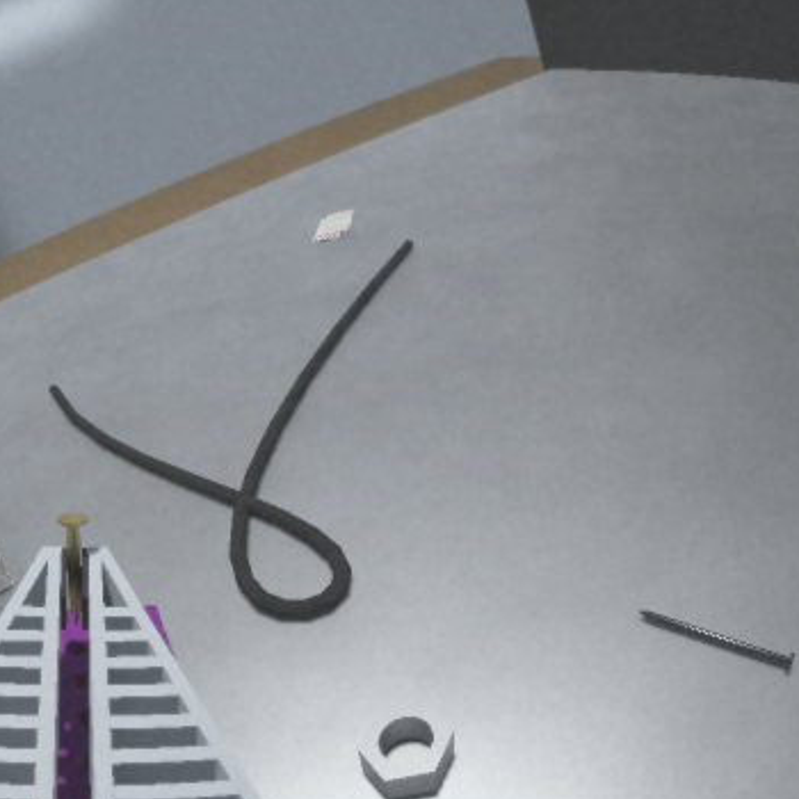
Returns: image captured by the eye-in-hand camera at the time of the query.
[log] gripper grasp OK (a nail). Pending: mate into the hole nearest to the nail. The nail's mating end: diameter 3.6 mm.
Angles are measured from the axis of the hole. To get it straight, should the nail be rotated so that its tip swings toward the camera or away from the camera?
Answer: Away from the camera
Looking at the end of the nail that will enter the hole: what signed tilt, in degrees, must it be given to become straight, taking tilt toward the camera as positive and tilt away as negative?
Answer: -11°
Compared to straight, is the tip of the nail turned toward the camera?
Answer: Yes
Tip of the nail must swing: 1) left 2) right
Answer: 1
